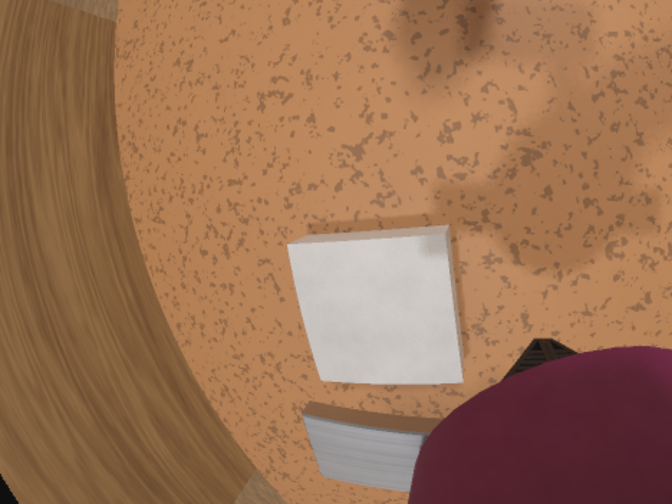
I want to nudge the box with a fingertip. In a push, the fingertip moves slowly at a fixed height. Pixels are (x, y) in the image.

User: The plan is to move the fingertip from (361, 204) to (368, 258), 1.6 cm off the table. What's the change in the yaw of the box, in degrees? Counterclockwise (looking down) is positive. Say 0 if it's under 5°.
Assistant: 0
